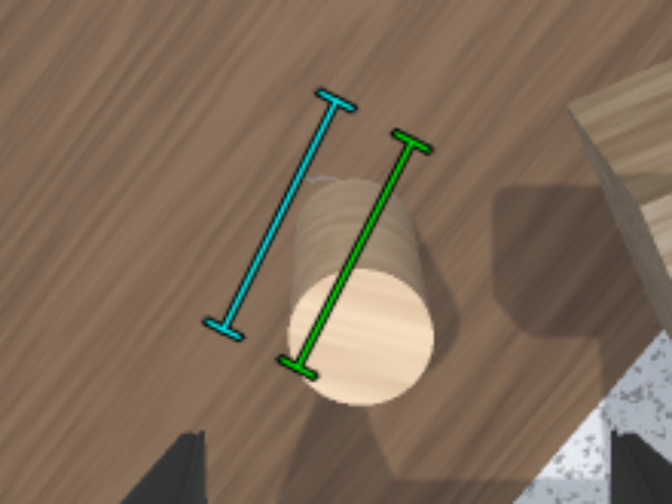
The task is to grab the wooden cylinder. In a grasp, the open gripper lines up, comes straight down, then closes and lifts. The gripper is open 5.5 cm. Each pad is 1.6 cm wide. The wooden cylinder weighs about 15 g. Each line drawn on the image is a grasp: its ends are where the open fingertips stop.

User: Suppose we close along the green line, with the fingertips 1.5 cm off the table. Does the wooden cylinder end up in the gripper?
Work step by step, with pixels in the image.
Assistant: Open fingertips: (297, 367) and (411, 141)
Way in: clear.
The fingers overlap it by 3.2 cm from their tips.
Width at the pads: 2.5 cm
Once gripped, the pads press on it head-on.
Weight: about 15 g
Center of mass: (357, 281), 0.1 cm horizontally from the middle of where it's gripped
The pads can hold that.
Answer: Yes
